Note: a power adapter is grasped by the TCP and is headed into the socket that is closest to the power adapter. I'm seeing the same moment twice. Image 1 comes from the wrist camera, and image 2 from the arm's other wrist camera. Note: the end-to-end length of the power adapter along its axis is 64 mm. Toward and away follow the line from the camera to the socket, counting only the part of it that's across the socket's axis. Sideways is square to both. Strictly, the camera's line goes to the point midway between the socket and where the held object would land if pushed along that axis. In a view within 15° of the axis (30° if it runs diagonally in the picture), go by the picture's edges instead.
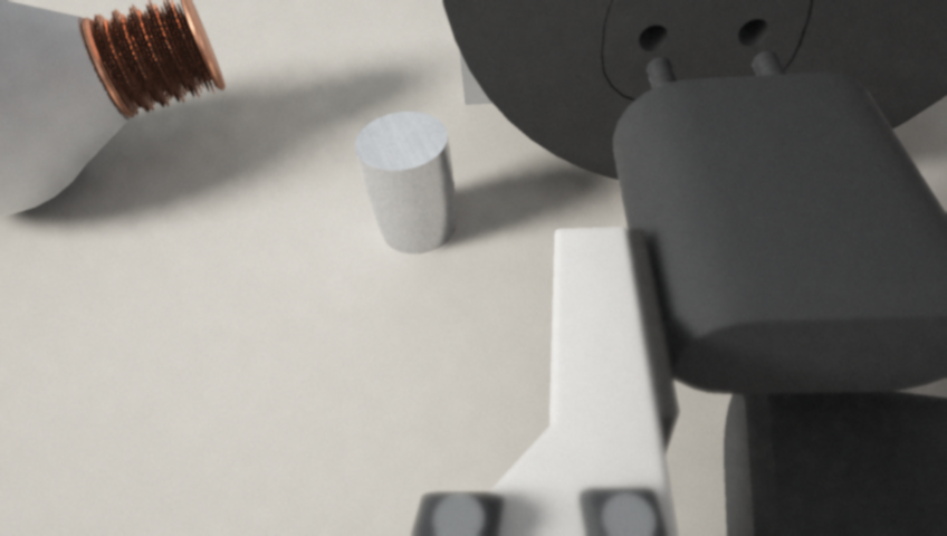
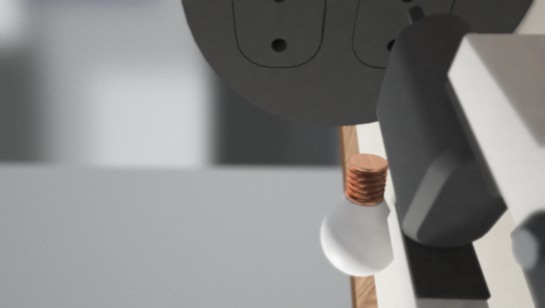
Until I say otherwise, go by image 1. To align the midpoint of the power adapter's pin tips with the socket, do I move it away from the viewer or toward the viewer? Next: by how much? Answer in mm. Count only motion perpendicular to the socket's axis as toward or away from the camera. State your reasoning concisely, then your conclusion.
Image 1: tip at (711, 62), socket at (703, 35)
Image 2: tip at (406, 39), socket at (401, 21)
Let g be the gap along the axis, d the offset away from image 1's camera, and s the offset to the right in image 1
s ≈ -0.4 mm
In image 1 it looks 5.1 mm out along the axis: 0.55 g + 0.83 d = 5.1
In image 2 it looks -0.4 mm across the axis (right is positive): 1.0 d + 0.05 s = -0.4
Solving: g = 9.8 mm, d = -0.4 mm
So: 0.4 mm away
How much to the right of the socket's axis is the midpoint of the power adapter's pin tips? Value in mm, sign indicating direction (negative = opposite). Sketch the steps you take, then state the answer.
Tip at (711, 62), socket at (703, 35)
Gap along the axis ≈ 9.9 mm
Pushed straight in, it lands at (700, 34)
Its miss has a component of 2.4 px to the left
Scale that way ≈ 5.66 px/mm
Offset = 2.4 / 5.66 = 0.4 mm
So: -0.4
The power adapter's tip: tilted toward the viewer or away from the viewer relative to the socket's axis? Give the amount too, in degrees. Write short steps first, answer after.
If it were straight, the power adapter would be seen about 36° from end-on
It's seen about 36° from end-on
Its rear end leans 36 - 36 = 0°
So: 0°
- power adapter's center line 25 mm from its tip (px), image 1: (744, 149)
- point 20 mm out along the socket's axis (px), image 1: (726, 95)
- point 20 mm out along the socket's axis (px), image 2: (414, 56)
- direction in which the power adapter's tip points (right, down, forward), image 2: [0.03, -0.75, 0.66]
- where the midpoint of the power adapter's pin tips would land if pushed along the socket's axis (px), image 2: (400, 23)
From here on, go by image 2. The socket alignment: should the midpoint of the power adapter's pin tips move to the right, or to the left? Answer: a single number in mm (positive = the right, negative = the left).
0.4
